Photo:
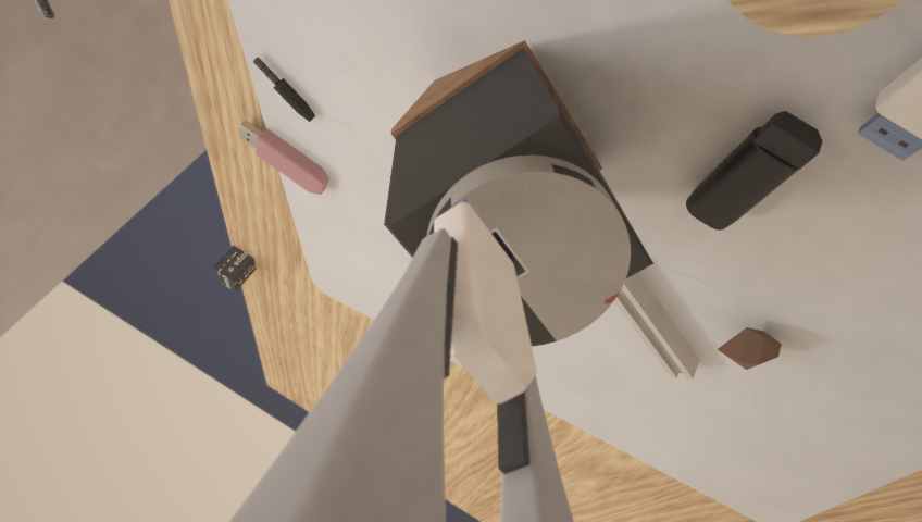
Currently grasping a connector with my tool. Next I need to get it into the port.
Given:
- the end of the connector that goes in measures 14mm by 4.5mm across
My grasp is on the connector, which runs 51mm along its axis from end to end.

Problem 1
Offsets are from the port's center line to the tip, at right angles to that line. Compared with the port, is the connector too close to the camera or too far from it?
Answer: Too close
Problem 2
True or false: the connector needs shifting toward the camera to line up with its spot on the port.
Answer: False
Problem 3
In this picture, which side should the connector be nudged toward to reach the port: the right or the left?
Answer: It should be nudged toward the right.
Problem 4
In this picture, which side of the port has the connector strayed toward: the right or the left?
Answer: It has strayed toward the left.
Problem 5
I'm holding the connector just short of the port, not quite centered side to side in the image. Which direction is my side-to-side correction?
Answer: Rightward.
